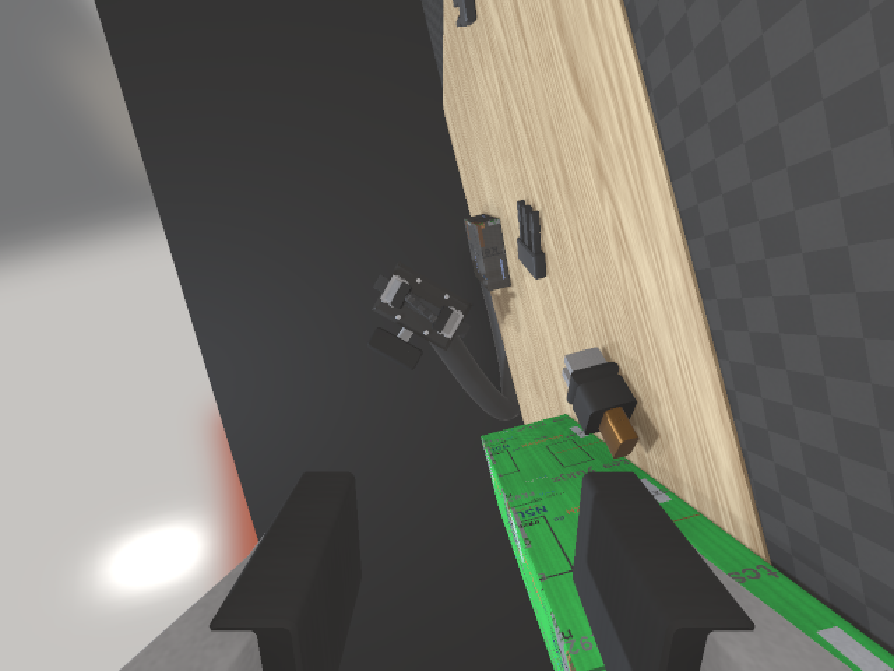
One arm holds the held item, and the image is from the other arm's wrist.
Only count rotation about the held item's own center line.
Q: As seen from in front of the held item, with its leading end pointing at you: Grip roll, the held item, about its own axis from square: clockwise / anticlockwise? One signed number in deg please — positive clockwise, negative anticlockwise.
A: 11

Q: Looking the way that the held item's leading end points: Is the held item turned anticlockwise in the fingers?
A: Yes
